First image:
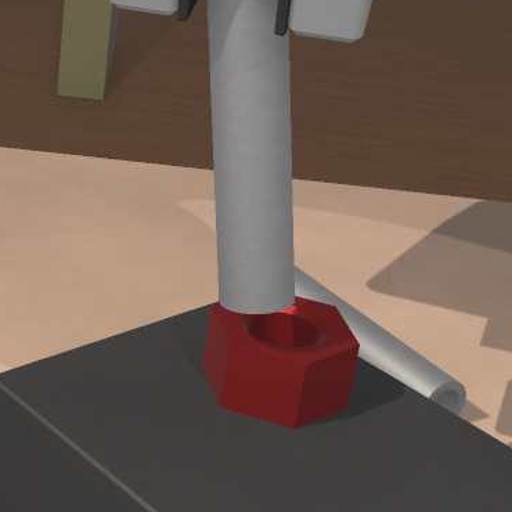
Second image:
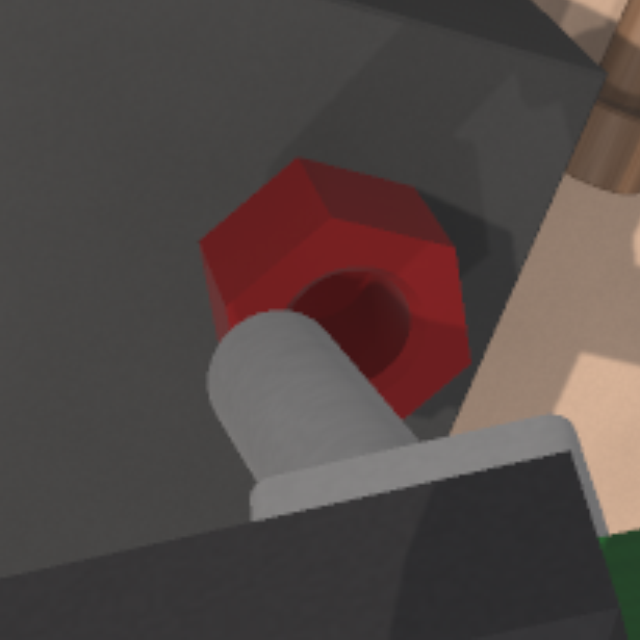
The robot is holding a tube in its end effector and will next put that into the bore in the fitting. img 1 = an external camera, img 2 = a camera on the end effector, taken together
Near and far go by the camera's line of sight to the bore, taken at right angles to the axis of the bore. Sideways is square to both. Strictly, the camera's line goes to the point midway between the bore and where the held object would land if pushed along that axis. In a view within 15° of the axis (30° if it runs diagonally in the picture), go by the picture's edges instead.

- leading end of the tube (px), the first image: (256, 300)
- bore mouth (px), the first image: (283, 324)
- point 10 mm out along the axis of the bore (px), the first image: (291, 277)
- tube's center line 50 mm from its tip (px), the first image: (248, 23)
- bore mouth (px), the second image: (350, 335)
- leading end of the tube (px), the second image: (274, 376)
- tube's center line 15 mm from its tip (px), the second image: (319, 439)
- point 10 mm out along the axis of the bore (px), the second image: (379, 390)
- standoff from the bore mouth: 0.0089 m
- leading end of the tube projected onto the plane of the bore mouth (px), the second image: (253, 328)
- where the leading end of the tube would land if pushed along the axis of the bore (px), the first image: (250, 342)
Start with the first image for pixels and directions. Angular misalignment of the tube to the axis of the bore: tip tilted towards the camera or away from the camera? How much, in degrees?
towards, 5.8°
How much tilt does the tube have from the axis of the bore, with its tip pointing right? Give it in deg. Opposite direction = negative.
9.8
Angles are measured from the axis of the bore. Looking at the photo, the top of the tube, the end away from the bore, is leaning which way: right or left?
left
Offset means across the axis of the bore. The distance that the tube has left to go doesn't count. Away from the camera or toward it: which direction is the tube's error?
Toward the camera.
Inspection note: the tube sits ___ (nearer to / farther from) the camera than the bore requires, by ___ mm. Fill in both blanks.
Nearer to, 9.0 mm
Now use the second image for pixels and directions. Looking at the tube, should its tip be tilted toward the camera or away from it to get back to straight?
toward
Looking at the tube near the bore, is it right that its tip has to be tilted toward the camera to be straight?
Yes
